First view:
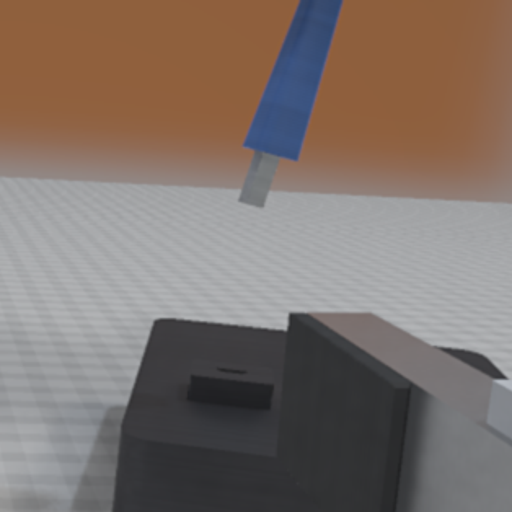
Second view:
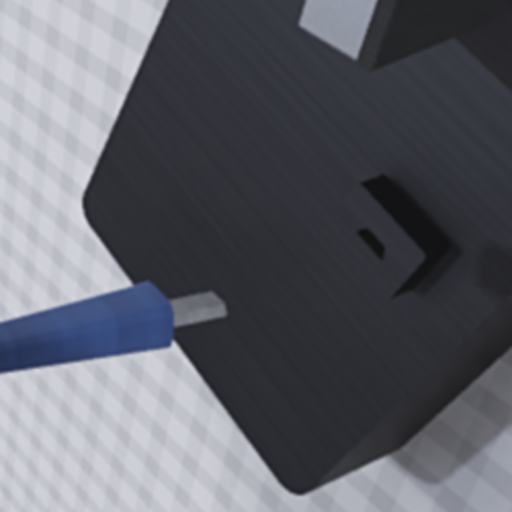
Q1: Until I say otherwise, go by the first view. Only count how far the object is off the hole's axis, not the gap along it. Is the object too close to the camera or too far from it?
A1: Too close
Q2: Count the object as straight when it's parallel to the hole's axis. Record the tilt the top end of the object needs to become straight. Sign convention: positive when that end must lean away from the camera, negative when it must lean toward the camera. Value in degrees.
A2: -5°
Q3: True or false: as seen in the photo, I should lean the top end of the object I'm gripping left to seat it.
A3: True
